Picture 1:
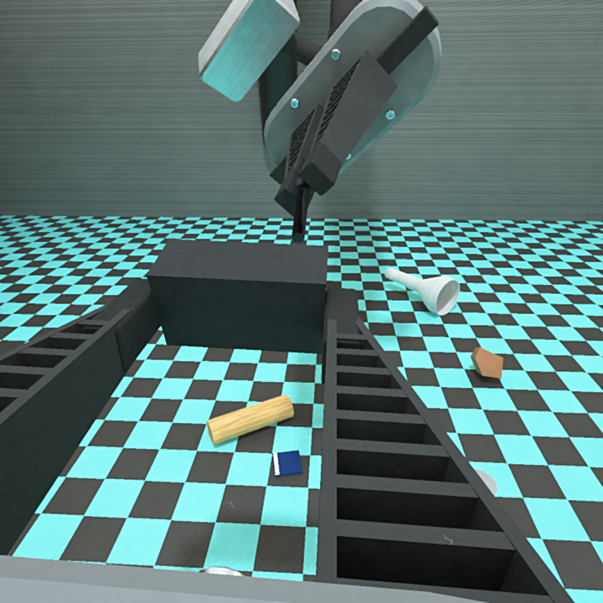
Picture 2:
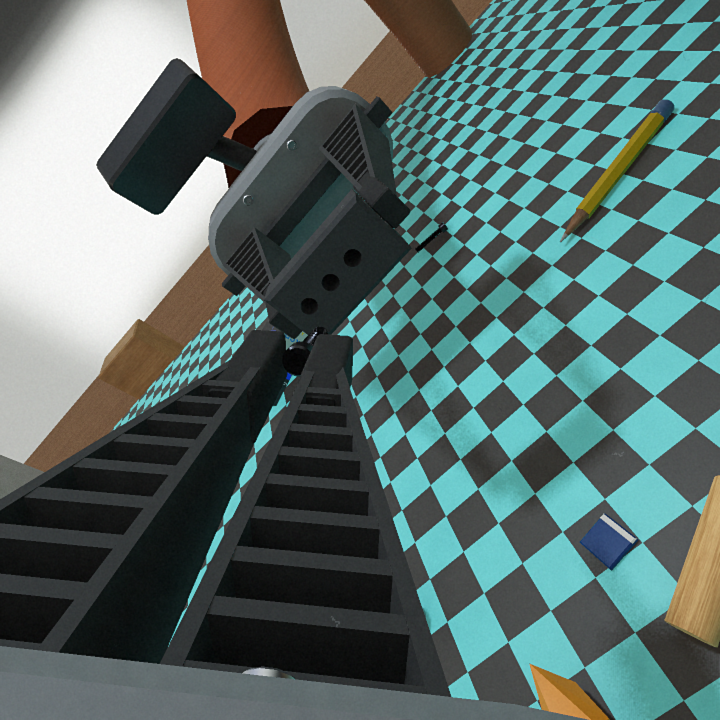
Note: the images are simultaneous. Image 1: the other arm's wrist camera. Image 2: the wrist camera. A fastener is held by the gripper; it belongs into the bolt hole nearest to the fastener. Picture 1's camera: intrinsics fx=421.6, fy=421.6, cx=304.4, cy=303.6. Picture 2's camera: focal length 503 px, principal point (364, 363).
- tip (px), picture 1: (297, 238)
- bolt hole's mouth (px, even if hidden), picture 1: (298, 276)
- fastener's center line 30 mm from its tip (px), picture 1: (303, 187)
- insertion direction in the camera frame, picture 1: [-0.07, 0.64, -0.77]
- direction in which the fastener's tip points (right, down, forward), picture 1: [-0.07, 0.80, -0.60]
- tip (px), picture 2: (320, 334)
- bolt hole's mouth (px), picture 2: (309, 306)
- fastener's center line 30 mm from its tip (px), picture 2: (299, 359)
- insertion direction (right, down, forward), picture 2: [-0.09, -0.41, 0.91]
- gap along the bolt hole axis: 28 mm
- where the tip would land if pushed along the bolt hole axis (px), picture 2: (319, 305)
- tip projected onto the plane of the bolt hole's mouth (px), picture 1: (290, 283)
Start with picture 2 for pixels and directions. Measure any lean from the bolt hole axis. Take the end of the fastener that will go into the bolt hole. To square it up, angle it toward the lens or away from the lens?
Toward the lens
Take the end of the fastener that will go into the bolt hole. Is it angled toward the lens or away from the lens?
Away from the lens
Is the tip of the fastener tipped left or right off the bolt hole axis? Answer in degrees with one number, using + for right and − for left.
10
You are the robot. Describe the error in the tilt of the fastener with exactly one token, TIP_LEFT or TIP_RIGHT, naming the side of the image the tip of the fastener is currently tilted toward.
TIP_RIGHT
